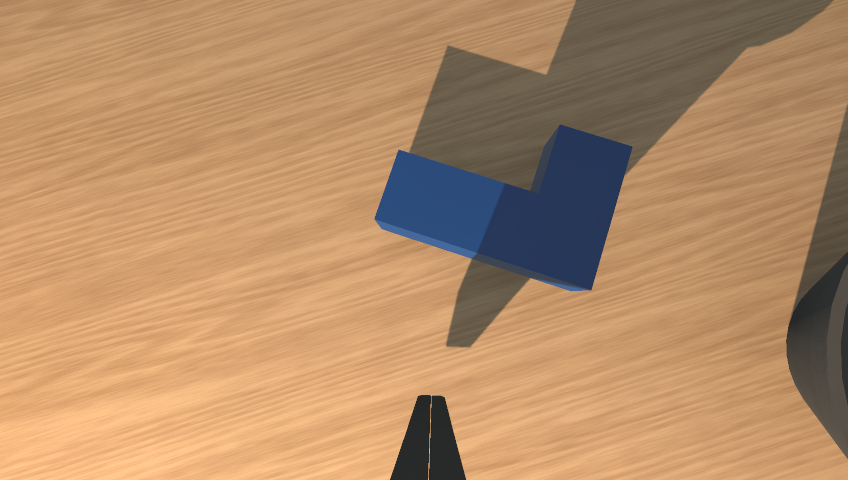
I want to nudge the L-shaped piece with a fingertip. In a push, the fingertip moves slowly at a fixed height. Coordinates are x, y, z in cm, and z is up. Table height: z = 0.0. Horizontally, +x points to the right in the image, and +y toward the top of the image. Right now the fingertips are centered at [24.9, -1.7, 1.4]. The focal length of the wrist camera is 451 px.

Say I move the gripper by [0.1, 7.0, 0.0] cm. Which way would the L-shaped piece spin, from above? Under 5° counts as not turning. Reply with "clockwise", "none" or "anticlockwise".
clockwise

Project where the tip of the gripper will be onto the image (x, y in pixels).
[433, 193]

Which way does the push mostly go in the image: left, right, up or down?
up

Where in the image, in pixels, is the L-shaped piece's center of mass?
[510, 212]

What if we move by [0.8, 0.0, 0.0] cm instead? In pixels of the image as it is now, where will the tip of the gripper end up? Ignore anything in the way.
[457, 405]

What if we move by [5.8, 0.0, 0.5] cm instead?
[619, 410]
